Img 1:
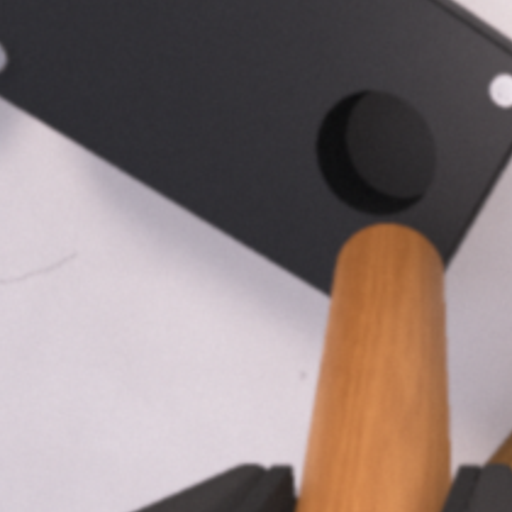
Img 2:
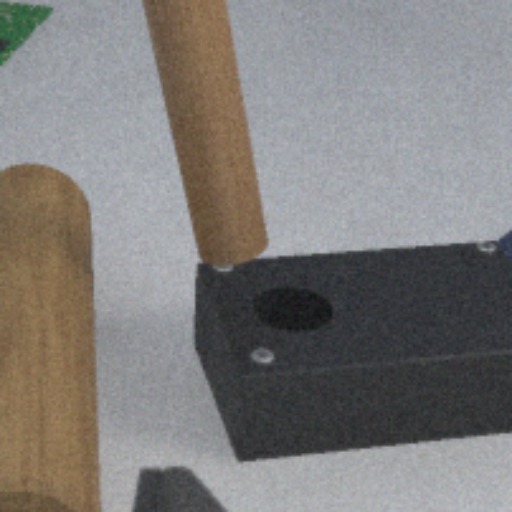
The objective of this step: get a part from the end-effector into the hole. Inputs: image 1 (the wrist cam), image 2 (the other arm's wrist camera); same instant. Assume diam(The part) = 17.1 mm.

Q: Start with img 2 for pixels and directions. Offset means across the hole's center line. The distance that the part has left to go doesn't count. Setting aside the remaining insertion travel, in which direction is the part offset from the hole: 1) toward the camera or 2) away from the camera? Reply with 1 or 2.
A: 2
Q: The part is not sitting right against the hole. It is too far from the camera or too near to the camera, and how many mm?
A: Too far from the camera, by 9 mm.
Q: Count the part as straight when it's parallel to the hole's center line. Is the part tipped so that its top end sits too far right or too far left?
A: left
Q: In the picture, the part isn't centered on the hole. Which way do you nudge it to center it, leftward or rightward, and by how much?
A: Rightward, 15 mm
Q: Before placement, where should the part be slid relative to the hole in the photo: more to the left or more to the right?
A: It should be slid more to the right.
